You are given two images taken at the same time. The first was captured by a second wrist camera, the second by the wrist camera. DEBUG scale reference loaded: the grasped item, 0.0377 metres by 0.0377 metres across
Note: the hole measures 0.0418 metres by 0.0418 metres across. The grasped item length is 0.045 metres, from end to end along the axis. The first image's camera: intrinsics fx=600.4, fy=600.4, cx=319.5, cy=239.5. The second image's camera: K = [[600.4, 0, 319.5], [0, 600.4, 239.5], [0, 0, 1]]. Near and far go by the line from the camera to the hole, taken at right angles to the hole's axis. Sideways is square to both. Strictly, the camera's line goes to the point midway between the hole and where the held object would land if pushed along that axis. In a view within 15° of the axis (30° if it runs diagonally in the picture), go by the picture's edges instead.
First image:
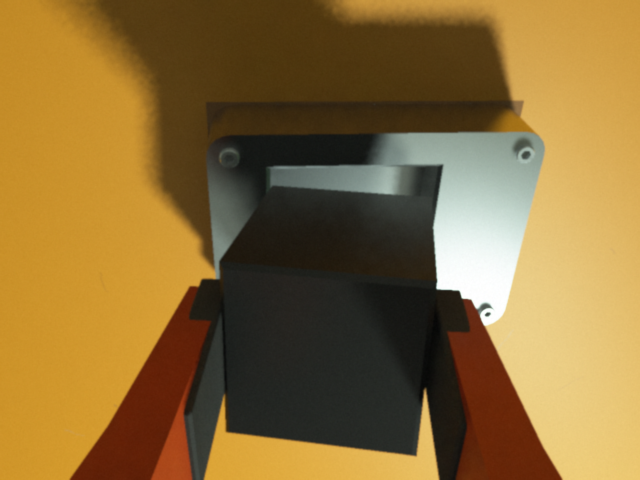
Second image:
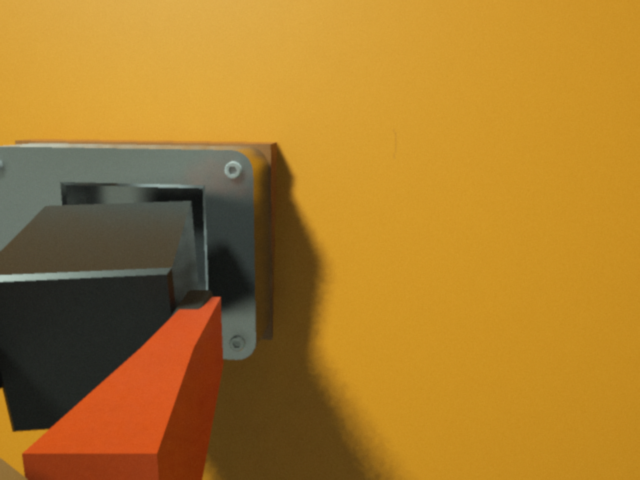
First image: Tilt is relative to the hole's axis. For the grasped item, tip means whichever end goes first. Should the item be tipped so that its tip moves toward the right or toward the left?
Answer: Its tip should move toward the left.
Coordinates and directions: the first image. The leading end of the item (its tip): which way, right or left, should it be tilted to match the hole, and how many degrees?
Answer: Left, 11°
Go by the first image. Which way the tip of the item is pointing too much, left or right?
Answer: It points too much to the right.
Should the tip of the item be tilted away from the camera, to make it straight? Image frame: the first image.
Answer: No
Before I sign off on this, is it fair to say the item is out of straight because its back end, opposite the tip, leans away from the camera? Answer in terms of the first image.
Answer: No
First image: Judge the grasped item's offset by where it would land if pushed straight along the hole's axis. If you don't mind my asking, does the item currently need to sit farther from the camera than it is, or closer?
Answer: farther
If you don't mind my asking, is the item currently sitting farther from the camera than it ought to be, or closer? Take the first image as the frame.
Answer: closer
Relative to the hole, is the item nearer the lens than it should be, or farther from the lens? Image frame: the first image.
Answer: Nearer
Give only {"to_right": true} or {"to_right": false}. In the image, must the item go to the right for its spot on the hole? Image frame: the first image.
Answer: {"to_right": true}
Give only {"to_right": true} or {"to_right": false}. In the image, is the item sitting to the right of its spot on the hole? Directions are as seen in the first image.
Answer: {"to_right": false}
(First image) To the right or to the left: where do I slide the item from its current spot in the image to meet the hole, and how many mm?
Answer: To the right, 2 mm
